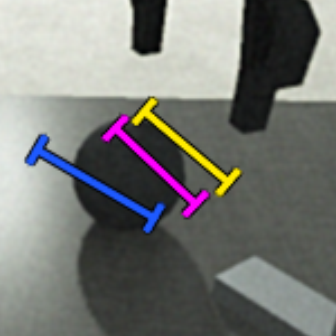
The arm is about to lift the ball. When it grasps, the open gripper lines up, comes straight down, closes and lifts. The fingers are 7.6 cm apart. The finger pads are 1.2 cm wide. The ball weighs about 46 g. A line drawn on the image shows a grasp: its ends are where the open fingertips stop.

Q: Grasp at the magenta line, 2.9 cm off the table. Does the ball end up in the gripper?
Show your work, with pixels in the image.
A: Open fingertips: [115, 128] and [195, 203]
Way in: clear.
The fingers overlap it by 2.2 cm from their tips.
Width at the pads: 4.9 cm
Once gripped, the pads press on it about 15° from head-on.
Weight: about 46 g
Center of mass: [128, 174], 1.3 cm horizontally from the middle of where it's gripped
The pads can hold that.
Answer: Yes
